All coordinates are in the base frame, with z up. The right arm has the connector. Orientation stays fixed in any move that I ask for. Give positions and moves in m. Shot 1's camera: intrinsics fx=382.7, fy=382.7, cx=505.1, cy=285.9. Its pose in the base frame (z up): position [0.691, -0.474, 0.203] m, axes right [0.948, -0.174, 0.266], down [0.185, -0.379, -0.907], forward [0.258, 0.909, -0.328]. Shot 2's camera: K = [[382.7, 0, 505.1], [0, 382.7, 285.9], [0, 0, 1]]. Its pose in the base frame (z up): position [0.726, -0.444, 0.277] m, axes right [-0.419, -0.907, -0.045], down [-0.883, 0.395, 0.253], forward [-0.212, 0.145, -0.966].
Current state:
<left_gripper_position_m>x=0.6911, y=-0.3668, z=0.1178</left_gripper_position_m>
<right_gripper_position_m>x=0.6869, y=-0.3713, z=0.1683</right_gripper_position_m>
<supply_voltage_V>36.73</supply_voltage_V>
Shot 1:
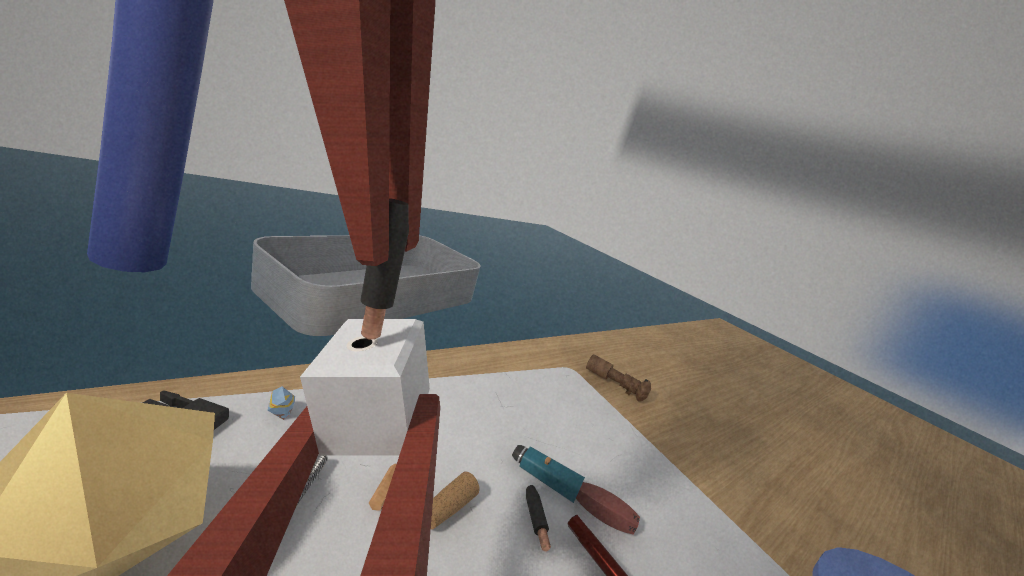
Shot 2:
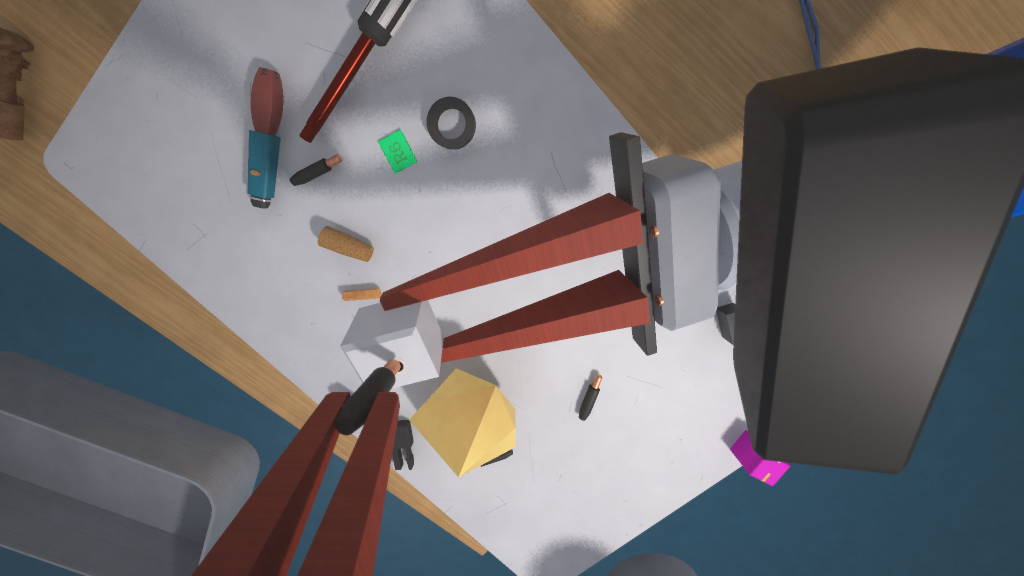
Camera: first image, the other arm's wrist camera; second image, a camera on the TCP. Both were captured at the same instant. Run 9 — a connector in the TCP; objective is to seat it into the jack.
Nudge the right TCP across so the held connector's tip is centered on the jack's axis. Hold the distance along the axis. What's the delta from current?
x=-0.0029, y=0.0017, z=-0.0008
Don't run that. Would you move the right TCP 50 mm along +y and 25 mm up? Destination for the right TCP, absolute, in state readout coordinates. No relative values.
x=0.6869, y=-0.3213, z=0.1933
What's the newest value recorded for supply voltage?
36.73 V
